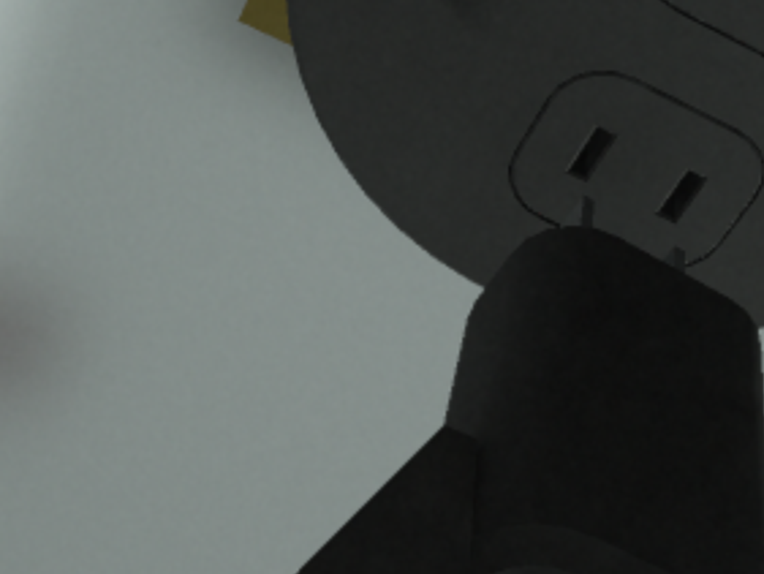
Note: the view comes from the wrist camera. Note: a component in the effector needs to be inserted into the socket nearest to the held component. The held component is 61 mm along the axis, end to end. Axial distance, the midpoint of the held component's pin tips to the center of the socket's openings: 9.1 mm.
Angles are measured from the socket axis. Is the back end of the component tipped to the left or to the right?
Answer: left
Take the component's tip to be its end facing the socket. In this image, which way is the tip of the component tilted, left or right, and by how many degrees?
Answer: Right, 2 degrees
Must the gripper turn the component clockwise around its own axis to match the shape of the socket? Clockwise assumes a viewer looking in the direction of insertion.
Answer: no
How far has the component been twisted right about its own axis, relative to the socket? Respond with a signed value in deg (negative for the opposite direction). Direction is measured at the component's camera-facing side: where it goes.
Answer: 3
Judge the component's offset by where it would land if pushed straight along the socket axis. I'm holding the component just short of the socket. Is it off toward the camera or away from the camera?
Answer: It's off away from the camera.
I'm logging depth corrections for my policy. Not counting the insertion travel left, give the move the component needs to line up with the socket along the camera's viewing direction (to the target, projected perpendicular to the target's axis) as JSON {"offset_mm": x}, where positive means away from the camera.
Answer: {"offset_mm": -3}
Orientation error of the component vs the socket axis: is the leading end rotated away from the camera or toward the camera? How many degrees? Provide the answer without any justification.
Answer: away, 1°
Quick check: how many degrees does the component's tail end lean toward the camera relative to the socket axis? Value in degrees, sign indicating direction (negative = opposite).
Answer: 1
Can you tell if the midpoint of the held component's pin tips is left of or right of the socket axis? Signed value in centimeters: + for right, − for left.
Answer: -0.2
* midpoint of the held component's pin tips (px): (620, 239)
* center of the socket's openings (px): (636, 175)
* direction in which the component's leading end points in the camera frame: [0.06, -0.57, 0.82]
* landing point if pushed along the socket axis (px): (621, 196)
